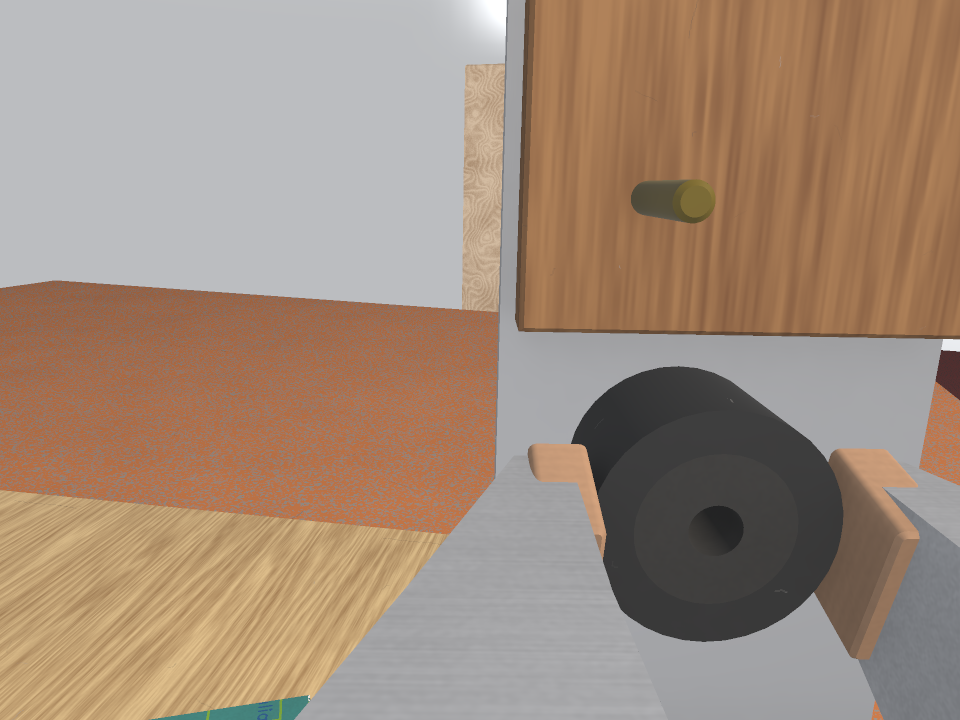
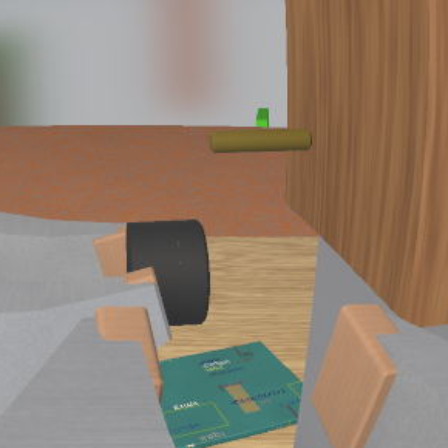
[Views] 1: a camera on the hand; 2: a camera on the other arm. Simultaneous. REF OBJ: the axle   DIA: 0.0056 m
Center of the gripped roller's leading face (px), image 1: [668, 463]
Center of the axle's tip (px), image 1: [696, 201]
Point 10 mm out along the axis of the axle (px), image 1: [723, 203]
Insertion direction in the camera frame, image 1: [-0.01, -0.25, 0.97]
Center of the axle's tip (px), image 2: [210, 142]
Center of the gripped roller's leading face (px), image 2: [200, 271]
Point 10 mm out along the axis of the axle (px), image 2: [171, 143]
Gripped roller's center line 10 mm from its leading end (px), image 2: [163, 273]
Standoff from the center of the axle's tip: 2.2 mm
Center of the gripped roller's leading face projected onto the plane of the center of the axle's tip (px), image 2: [209, 271]
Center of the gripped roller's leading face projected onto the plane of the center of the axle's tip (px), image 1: [663, 457]
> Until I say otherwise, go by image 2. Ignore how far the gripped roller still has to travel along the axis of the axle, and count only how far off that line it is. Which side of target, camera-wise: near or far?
Far.
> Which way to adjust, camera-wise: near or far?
Near.
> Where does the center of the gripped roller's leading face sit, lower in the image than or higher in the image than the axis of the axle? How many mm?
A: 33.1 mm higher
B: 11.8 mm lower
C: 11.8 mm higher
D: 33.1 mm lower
D
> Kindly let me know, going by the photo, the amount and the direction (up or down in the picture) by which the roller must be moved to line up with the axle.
Up, 33.1 mm
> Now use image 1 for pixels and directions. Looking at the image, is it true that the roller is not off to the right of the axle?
Yes
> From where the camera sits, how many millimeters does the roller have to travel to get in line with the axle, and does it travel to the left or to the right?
1.8 mm, to the right
